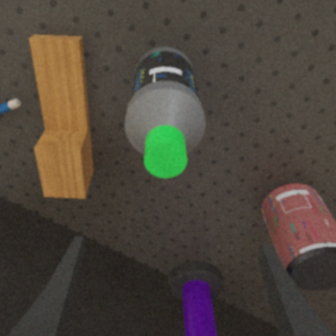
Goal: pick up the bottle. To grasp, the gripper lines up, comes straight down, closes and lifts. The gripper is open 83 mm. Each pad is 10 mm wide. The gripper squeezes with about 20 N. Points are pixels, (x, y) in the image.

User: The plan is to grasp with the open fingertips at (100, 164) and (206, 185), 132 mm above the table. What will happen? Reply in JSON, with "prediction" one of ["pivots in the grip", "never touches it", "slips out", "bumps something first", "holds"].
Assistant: {"prediction": "never touches it"}
